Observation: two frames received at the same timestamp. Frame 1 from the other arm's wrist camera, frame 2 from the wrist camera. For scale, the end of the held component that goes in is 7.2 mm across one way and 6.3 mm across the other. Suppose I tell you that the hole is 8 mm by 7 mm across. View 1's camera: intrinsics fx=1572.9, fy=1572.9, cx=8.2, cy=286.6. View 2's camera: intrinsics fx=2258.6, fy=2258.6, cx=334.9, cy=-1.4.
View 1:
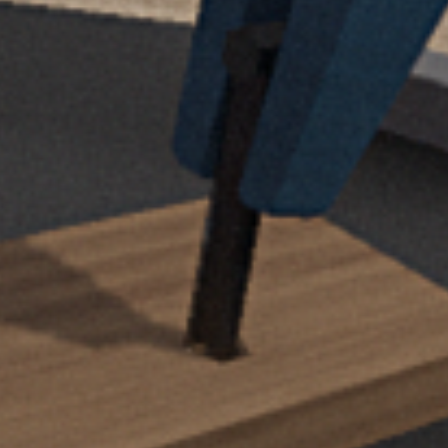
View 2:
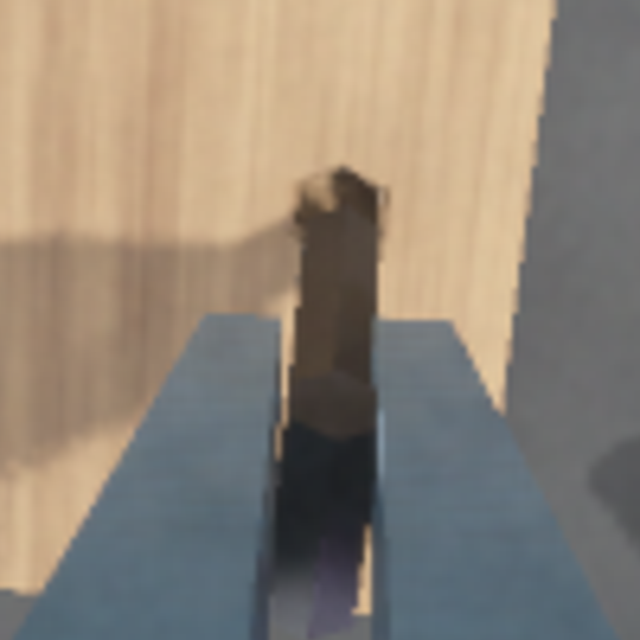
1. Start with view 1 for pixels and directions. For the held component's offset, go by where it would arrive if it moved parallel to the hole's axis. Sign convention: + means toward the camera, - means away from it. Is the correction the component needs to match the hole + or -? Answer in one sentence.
The correction is -.
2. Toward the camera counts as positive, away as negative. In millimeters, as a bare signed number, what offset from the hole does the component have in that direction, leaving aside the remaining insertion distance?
1.4
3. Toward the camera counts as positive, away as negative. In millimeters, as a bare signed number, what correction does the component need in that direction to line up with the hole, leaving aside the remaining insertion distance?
-1.4
